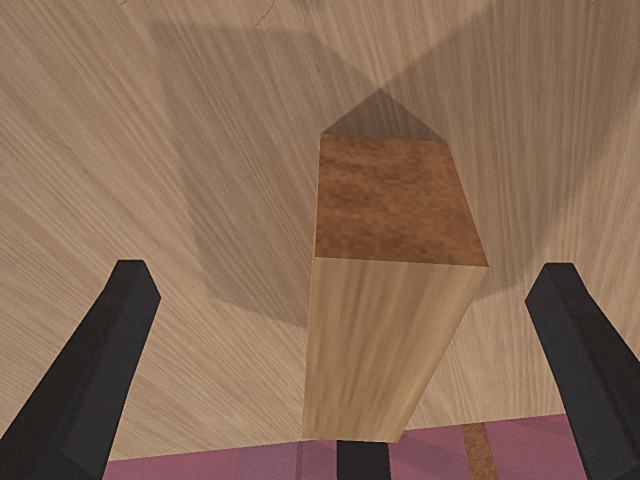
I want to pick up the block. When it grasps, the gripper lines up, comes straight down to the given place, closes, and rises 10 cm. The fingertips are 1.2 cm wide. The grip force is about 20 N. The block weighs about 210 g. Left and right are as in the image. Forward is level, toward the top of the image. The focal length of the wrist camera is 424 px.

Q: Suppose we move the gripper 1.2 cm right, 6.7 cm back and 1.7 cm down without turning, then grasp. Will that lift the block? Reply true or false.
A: true

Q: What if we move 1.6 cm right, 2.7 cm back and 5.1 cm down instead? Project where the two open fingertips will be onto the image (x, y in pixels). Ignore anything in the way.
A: (259, 219) and (504, 220)

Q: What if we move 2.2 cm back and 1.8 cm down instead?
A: (191, 278) and (487, 281)

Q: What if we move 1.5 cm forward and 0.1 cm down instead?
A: (135, 230) and (557, 233)

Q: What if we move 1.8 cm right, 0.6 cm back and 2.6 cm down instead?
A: (248, 224) and (560, 226)

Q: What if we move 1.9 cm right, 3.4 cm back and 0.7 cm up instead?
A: (247, 375) and (567, 380)

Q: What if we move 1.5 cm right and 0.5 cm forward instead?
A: (210, 267) and (605, 270)
